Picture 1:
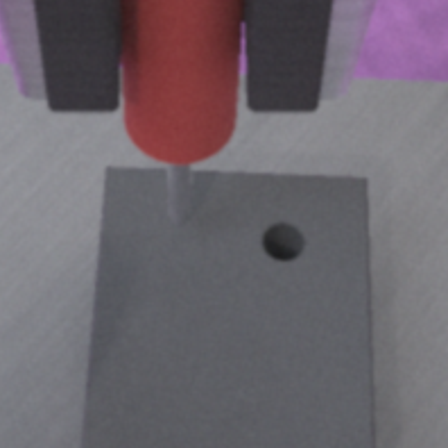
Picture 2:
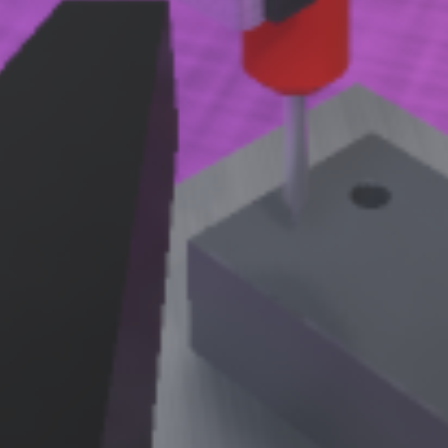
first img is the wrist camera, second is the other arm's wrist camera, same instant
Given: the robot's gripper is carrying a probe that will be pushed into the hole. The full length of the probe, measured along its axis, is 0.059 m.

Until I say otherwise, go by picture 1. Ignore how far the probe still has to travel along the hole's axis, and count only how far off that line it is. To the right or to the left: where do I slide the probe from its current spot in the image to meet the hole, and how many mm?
To the right, 10.3 mm
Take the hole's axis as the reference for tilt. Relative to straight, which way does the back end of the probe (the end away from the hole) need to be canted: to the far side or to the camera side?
Camera side
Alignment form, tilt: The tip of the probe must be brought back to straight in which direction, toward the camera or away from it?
The tip must be brought back 3° away from the camera.
